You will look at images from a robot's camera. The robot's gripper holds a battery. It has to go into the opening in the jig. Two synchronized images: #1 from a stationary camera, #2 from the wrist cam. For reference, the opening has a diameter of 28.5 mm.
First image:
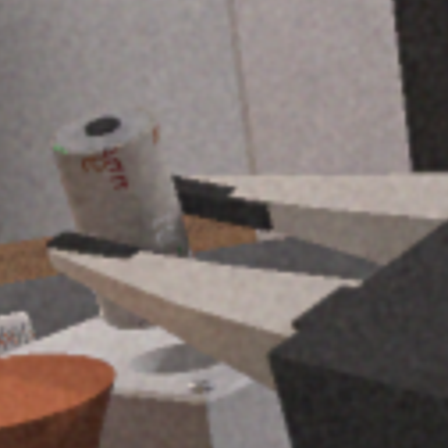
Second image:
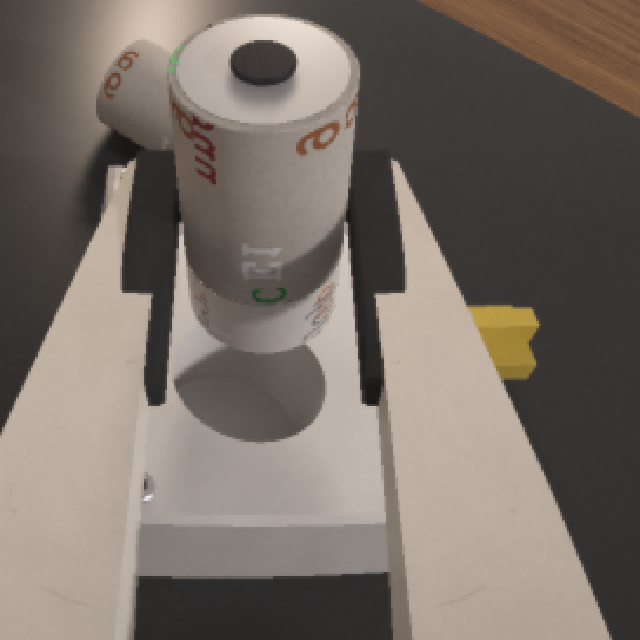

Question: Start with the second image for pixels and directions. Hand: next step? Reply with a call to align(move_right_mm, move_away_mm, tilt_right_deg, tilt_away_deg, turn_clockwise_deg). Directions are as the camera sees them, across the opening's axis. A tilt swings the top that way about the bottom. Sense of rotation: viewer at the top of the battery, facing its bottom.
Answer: align(2.8, -8.1, 11, 9, 0)
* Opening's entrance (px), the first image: (184, 357)
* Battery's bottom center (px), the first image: (153, 305)
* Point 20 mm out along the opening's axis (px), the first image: (173, 281)
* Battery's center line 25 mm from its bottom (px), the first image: (128, 218)
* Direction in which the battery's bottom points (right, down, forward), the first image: [0.13, 0.87, 0.47]
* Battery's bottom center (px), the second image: (263, 292)
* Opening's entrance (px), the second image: (249, 375)
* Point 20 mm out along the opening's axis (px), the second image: (276, 304)
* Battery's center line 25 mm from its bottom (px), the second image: (263, 194)
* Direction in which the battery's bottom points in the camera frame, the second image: [0.00, 0.75, 0.66]
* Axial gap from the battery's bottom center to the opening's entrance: 13 mm
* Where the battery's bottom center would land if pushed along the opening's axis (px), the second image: (247, 338)
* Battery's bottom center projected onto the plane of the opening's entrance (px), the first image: (160, 354)
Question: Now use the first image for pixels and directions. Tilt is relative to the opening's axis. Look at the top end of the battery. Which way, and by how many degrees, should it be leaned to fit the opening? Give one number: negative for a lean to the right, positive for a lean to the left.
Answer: -7°
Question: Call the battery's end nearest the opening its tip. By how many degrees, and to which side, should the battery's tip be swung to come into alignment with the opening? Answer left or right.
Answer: 7 degrees, left
